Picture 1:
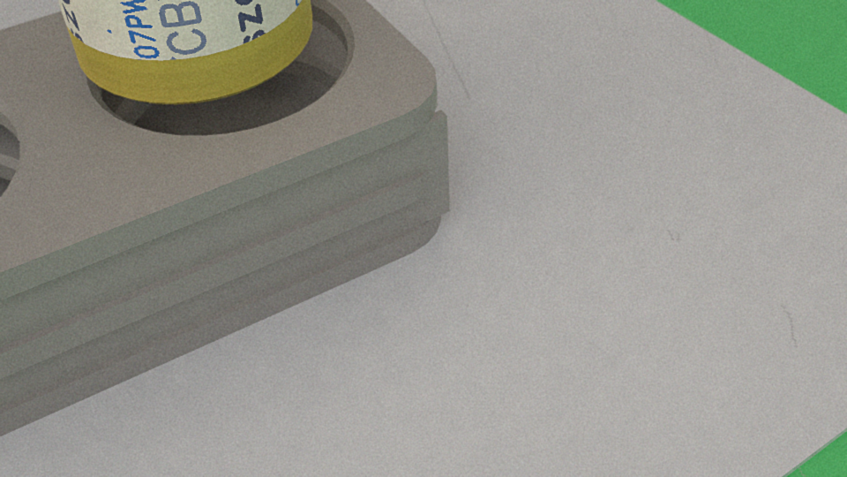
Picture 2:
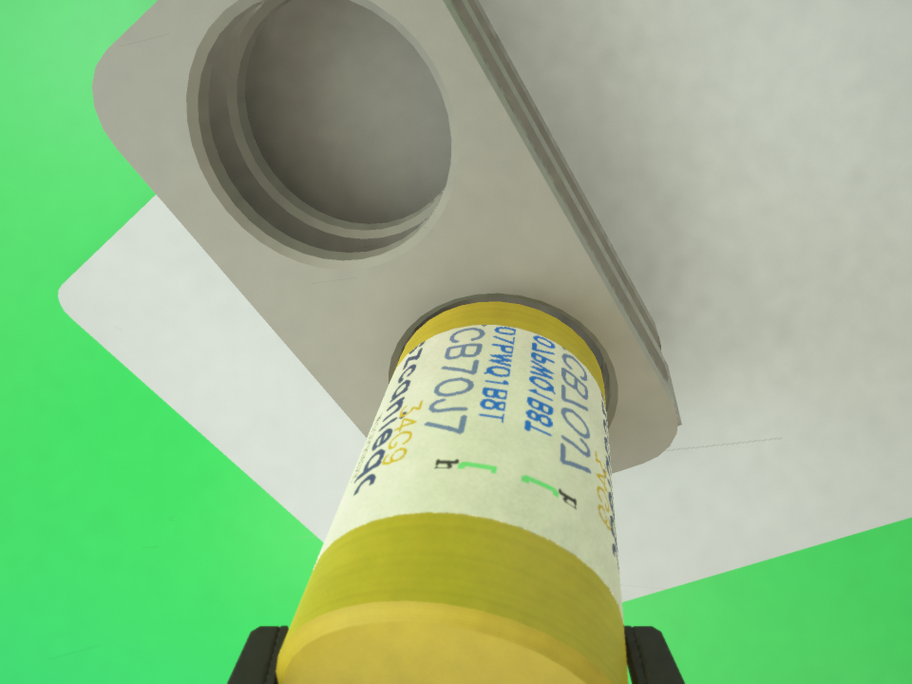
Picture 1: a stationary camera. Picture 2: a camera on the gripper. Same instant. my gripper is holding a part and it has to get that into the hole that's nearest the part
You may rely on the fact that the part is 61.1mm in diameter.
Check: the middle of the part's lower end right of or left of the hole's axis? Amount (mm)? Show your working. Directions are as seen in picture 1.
Leading end at (197, 37), hole at (221, 51)
Gap along the axis ≈ 4.4 mm
Pushed straight in, it lands at (200, 52)
Its miss has a component of 21.0 px left
Scale that way ≈ 3.83 px/mm
Offset = 21.0 / 3.83 = 5.5 mm
So: 5.5 mm left

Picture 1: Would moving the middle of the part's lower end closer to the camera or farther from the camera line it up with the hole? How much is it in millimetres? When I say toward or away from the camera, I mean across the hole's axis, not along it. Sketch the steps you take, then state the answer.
Picture 1: leading end at (197, 37), hole at (221, 51)
Picture 2: leading end at (498, 388), hole at (500, 394)
Let g be the gap along the axis, d the offset away from picture 1's camera, and s the offset to the right in picture 1
s ≈ -5.5 mm
In picture 1 it looks 4.5 mm out along the axis: 0.84 g + 0.55 d + 0.01 s = 4.5
In picture 2 it looks -0.7 mm across the axis (right is positive): 0.92 d + 0.38 s = -0.7
Solving: g = 4.4 mm, d = 1.5 mm
So: 1.5 mm closer
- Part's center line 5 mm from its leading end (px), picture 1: (193, 21)
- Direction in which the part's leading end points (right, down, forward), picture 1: [0.04, 0.71, 0.70]
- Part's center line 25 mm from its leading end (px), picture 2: (489, 445)
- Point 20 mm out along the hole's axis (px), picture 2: (493, 437)
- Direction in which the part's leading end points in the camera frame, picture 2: [0.15, -0.53, 0.83]
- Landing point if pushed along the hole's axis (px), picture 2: (499, 379)
